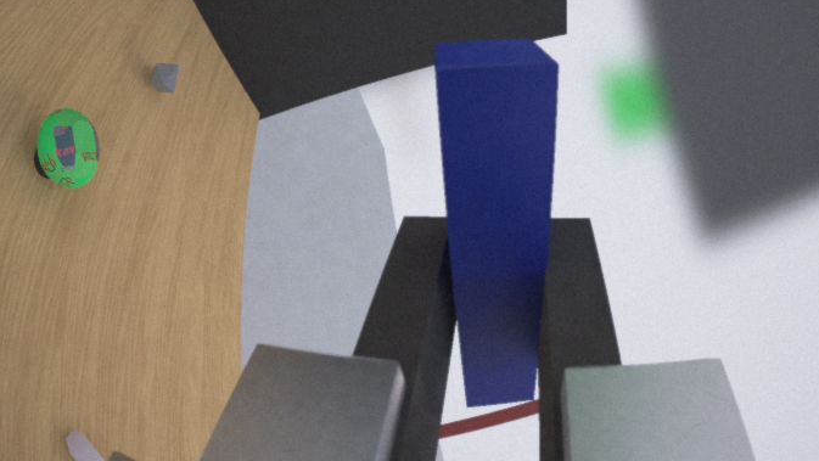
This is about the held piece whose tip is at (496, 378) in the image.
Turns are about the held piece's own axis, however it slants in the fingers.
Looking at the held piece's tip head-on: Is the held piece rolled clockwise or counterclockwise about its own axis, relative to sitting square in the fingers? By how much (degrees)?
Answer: clockwise, 10 degrees
